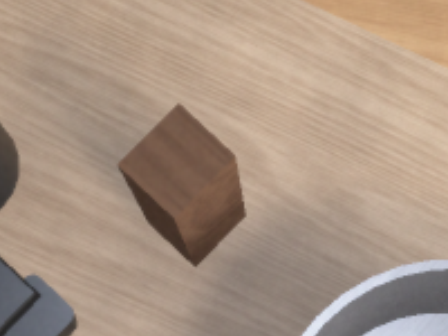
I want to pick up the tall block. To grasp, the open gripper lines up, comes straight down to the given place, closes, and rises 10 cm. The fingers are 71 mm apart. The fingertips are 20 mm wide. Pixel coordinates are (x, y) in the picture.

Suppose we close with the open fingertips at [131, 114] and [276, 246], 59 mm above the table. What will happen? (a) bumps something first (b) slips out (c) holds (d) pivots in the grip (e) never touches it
c
